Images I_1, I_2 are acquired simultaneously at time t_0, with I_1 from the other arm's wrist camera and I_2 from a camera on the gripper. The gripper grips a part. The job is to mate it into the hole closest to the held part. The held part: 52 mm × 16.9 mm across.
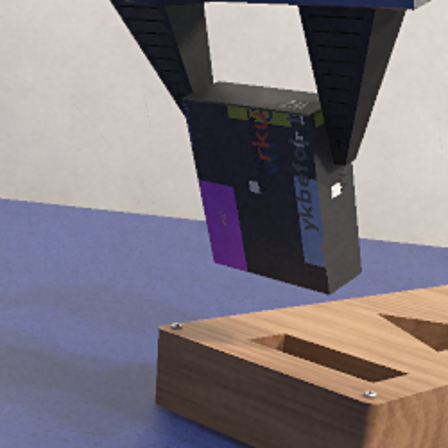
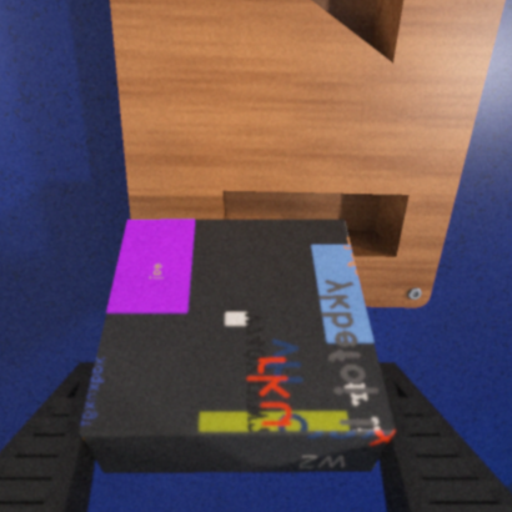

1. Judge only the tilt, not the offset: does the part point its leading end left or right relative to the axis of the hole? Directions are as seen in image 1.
right

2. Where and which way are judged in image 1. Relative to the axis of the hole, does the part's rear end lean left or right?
left

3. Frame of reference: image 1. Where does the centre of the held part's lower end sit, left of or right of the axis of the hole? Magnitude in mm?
left, 17 mm

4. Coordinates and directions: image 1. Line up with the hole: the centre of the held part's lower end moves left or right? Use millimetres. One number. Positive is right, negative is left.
17

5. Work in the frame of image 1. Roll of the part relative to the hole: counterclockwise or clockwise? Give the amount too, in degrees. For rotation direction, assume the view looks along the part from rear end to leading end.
counterclockwise, 1 degree

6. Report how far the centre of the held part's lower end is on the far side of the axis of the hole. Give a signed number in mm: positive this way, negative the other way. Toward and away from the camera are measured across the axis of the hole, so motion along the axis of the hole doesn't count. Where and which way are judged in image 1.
17

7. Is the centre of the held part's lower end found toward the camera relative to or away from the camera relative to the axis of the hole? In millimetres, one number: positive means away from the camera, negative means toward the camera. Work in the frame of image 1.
17

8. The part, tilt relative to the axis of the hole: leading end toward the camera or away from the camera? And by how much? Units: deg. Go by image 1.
away, 17 degrees
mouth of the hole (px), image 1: (325, 356)
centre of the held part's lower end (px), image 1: (285, 268)
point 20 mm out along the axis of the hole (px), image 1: (332, 296)
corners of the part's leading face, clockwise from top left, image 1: (216, 263), (246, 244), (359, 274), (329, 295)
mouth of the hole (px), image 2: (312, 225)
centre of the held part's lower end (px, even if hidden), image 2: (236, 244)
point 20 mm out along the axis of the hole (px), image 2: (323, 248)
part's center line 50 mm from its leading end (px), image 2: (237, 422)
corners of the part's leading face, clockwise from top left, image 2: (130, 219), (341, 219), (331, 267), (141, 267)
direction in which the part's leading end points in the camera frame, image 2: [-0.01, -0.77, 0.63]
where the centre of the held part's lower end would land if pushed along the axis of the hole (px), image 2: (236, 216)
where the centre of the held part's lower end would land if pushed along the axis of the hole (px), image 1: (278, 338)

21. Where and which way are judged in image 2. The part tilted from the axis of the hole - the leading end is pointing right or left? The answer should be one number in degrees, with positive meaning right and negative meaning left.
5
